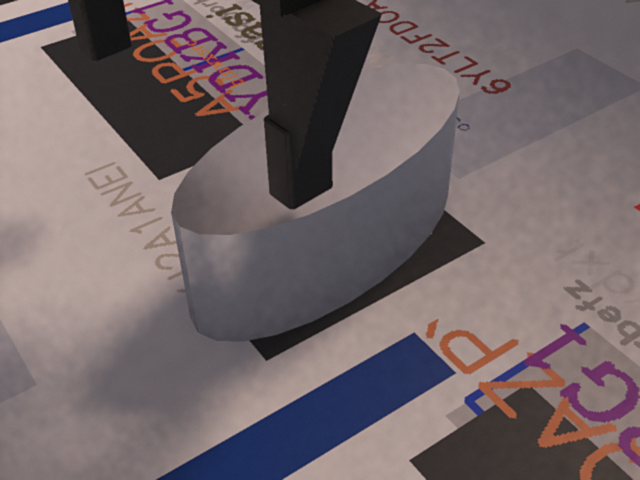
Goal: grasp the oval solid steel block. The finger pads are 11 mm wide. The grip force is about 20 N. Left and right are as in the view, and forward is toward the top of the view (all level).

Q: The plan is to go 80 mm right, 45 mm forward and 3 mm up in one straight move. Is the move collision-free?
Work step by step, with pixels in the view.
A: Path of the gripper's tip: [192, 112] to [463, 17]
Height above the table: 49 mm to 52 mm
Nothing is in the way.
Answer: Yes.
